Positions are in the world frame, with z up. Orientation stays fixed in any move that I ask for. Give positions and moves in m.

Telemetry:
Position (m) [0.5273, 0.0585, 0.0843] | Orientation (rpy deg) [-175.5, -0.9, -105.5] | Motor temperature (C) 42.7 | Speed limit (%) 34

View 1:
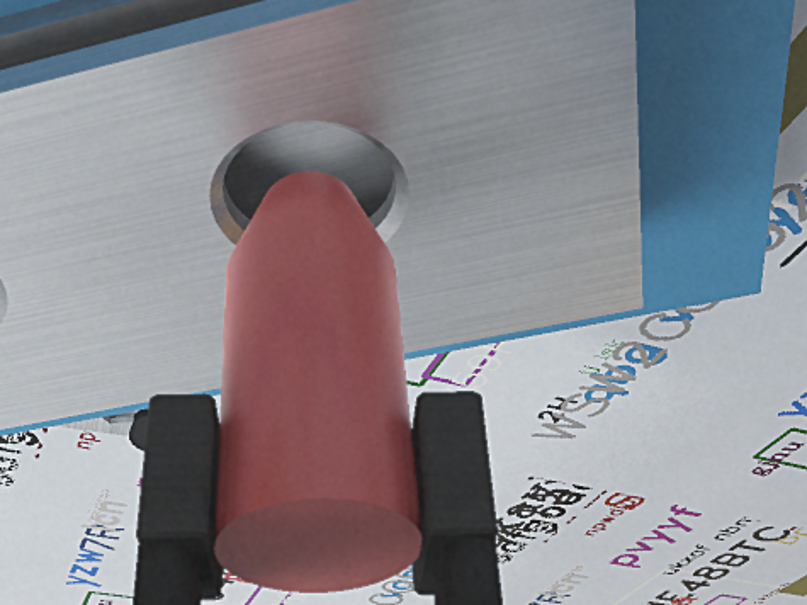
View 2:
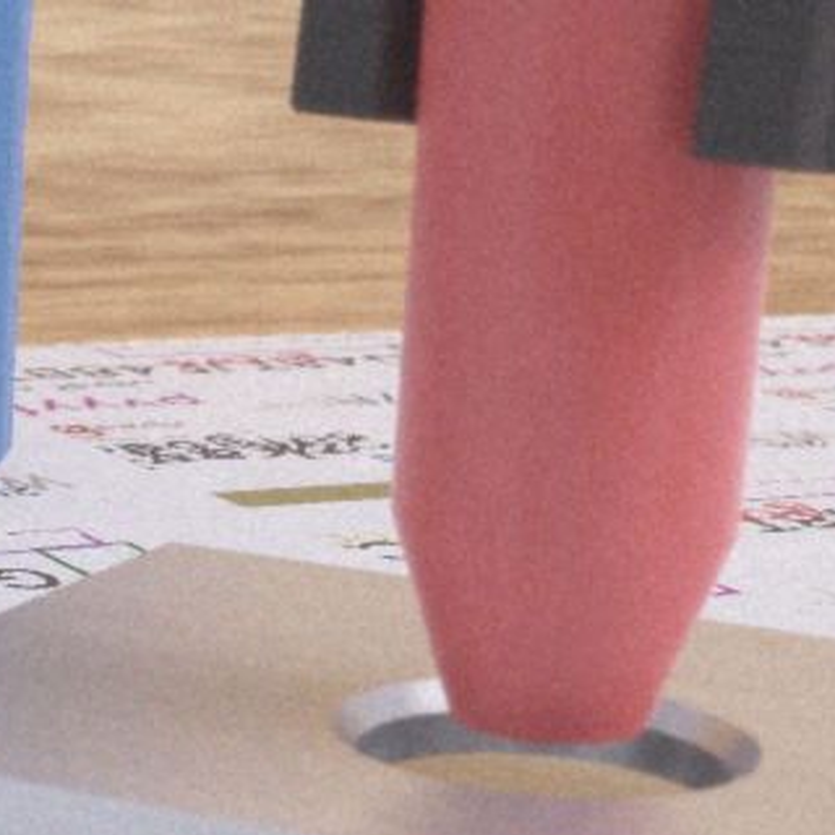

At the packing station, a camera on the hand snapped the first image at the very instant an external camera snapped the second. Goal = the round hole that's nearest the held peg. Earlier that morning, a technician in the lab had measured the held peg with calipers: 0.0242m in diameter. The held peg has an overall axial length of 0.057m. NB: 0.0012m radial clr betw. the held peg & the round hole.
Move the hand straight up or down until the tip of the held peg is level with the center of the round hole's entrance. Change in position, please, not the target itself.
[0.0000, 0.0000, -0.0012]
